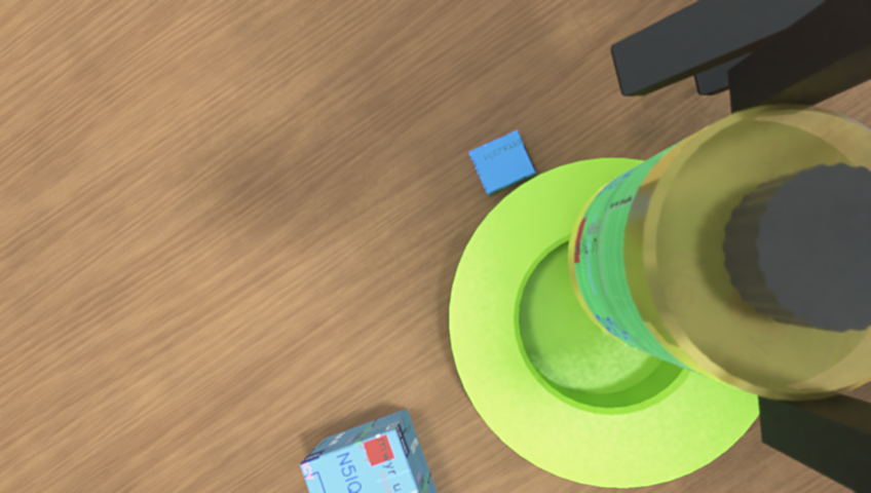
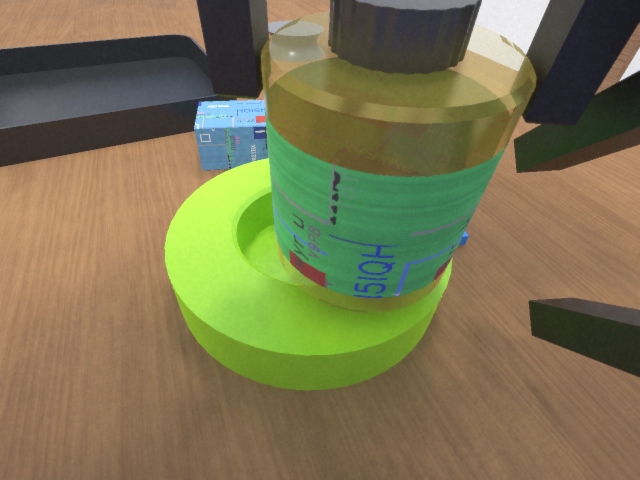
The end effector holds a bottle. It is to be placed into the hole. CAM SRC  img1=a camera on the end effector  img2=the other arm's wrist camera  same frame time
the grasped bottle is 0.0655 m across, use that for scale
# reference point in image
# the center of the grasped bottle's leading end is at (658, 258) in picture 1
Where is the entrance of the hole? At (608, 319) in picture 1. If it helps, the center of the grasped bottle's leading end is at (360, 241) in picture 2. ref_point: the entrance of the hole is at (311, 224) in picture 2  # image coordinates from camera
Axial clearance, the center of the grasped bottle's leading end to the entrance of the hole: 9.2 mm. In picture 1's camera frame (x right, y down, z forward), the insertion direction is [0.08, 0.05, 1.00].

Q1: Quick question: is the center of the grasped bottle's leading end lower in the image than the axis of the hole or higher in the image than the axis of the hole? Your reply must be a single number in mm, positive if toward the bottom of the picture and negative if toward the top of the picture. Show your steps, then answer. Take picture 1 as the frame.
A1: Leading end at (658, 258), hole at (608, 319)
Gap along the axis ≈ 9.2 mm
Pushed straight in, it lands at (649, 259)
Its miss has a component of 64.5 px toward the top of the picture
Scale that way ≈ 2.67 px/mm
Offset = 64.5 / 2.67 = 24.2 mm
=> -24.2

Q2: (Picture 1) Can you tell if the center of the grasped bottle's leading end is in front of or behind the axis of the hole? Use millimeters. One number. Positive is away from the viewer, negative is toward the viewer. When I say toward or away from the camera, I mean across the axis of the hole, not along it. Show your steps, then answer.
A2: Picture 1: leading end at (658, 258), hole at (608, 319)
Picture 2: leading end at (360, 241), hole at (311, 224)
Let g be the gap along the axis, d the offset away from picture 1's camera, and s the offset downward in picture 1
s ≈ -24.2 mm
In picture 1 it looks 8.8 mm out along the axis: 0.25 g + 0.94 d + 0.24 s = 8.8
In picture 2 it looks -5.9 mm out along the axis: 0.75 g - 0.63 d + 0.19 s = -5.9
Solving: g = 9.3 mm, d = 13.1 mm
=> +13.1

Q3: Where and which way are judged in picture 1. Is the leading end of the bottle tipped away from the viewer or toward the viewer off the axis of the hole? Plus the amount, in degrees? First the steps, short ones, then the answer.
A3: If it were straight, the bottle would be seen about 18° from end-on
It's seen about 23° from end-on
Its rear end leans 23 - 18 = 5° away from the viewer, so its leading end points toward the viewer
=> 5 degrees toward
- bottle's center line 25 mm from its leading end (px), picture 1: (692, 256)
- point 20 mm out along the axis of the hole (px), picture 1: (622, 325)
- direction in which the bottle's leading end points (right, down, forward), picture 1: [0.00, 0.05, 1.00]
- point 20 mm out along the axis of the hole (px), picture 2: (312, 187)
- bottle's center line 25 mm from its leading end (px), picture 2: (369, 192)
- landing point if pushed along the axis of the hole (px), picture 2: (357, 257)

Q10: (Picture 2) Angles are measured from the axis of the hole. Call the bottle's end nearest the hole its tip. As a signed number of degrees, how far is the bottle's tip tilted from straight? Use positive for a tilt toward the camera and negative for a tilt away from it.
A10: -4°

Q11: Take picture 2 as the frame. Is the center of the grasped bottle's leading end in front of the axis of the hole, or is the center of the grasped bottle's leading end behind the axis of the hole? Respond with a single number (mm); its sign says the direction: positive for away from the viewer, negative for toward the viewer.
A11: -17.5

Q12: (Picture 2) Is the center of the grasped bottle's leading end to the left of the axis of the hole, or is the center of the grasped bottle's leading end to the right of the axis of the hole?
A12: right

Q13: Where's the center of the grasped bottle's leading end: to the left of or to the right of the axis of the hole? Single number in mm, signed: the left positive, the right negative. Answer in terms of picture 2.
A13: -21.2
